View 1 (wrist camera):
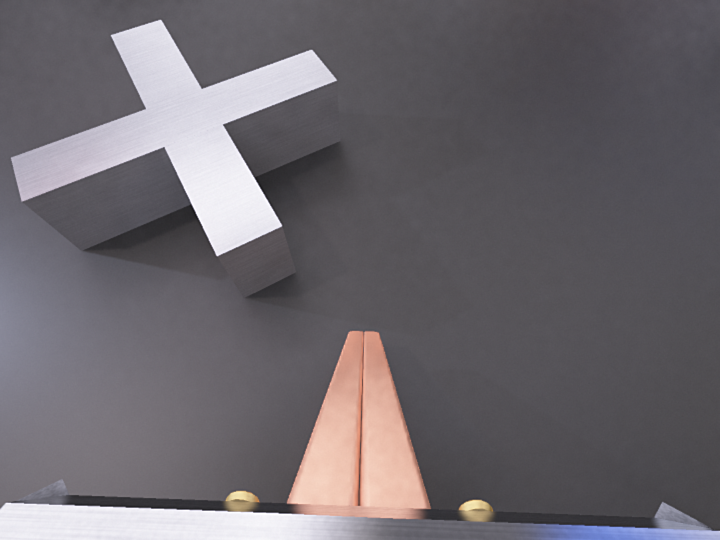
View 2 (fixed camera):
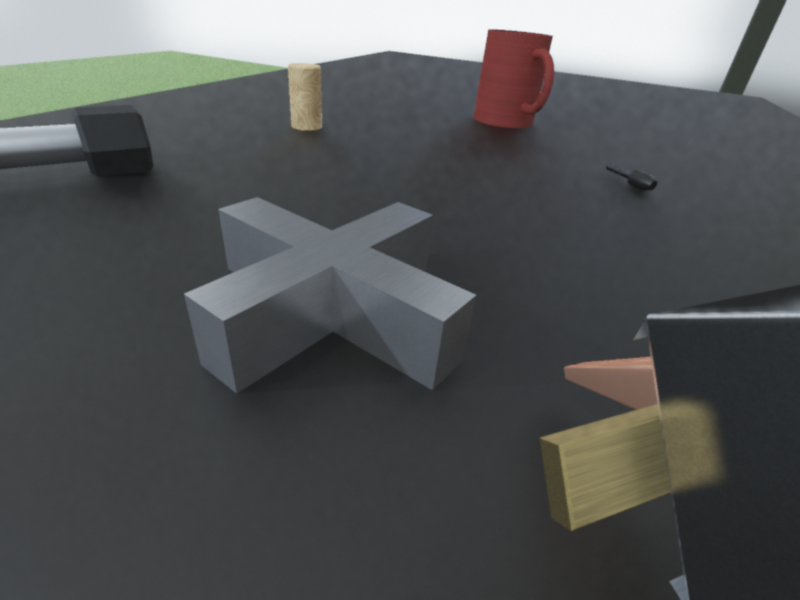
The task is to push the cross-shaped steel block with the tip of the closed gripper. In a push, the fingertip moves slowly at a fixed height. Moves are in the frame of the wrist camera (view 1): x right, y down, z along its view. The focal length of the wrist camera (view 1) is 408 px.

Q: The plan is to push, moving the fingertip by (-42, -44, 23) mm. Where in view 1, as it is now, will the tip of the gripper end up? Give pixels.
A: (251, 210)

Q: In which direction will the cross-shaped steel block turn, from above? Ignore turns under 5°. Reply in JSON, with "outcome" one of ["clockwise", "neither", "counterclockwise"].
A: {"outcome": "neither"}

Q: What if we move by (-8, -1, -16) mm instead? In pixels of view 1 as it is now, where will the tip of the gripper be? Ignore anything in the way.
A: (336, 342)

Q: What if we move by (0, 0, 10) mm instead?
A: (363, 331)
